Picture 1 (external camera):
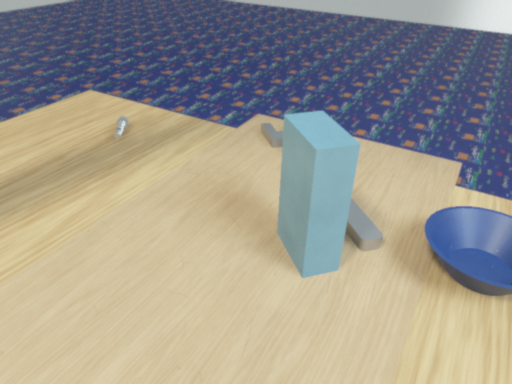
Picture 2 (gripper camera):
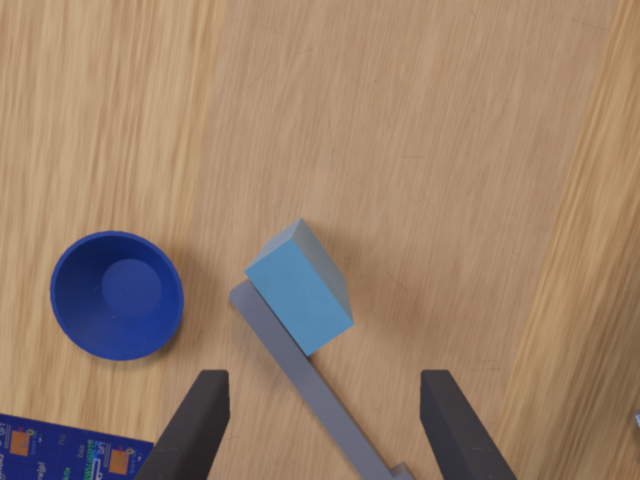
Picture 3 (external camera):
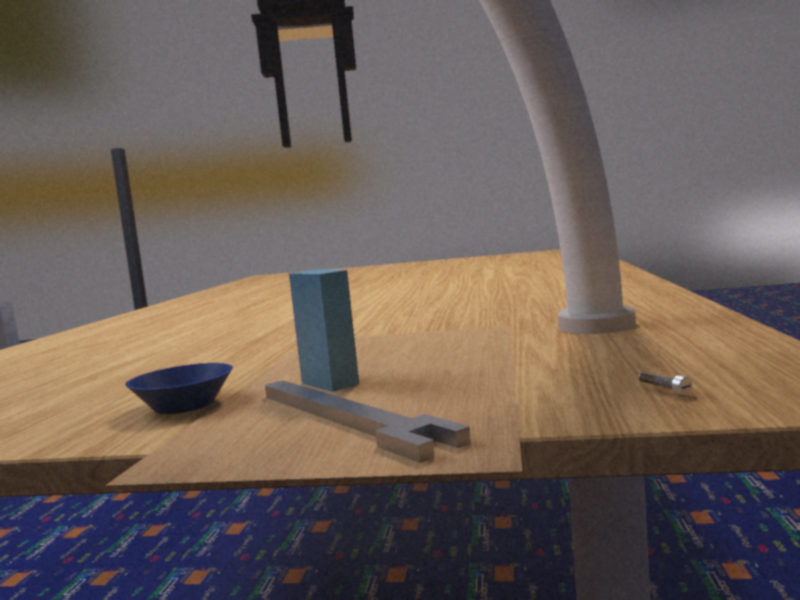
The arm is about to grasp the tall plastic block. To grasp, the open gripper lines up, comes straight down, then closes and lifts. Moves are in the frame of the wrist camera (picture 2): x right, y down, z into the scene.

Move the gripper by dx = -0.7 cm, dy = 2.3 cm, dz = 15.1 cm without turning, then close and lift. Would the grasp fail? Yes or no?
Yes
